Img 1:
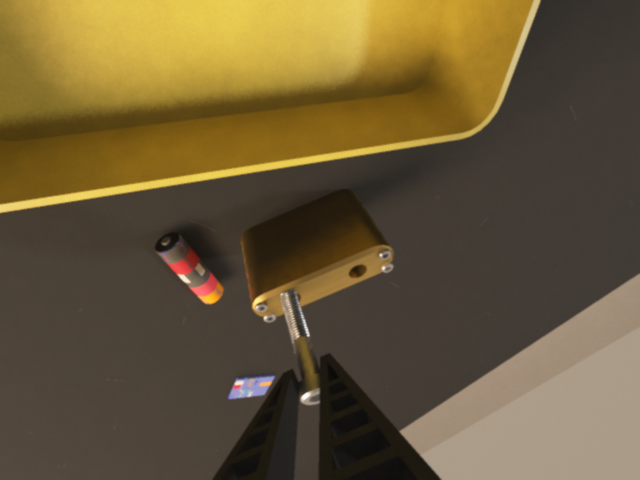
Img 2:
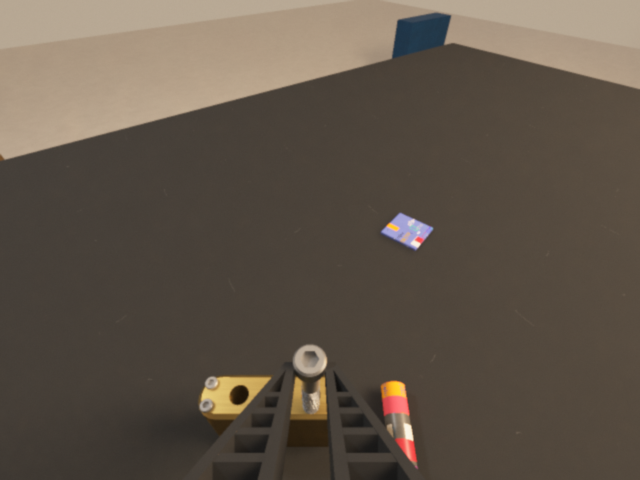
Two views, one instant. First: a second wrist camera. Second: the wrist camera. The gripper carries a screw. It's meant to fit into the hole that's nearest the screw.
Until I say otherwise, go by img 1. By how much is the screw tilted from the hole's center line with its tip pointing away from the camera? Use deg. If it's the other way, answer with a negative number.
0
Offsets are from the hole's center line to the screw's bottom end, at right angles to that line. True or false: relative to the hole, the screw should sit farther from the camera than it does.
True
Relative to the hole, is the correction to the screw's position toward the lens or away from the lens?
Away from the lens
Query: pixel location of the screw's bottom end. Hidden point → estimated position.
(288, 294)
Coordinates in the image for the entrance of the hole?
(291, 299)
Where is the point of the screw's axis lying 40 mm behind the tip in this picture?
(311, 375)
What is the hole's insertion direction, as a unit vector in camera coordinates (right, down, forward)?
[-0.28, -0.66, 0.70]
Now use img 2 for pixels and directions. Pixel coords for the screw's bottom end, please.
(311, 405)
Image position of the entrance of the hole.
(310, 394)
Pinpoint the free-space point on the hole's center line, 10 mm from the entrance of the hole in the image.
(310, 386)
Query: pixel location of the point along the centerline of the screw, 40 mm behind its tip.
(310, 369)
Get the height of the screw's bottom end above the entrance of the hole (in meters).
0.000 m
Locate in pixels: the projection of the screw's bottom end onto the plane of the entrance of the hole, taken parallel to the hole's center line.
(311, 405)
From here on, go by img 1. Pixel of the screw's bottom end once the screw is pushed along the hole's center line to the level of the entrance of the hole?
(288, 294)
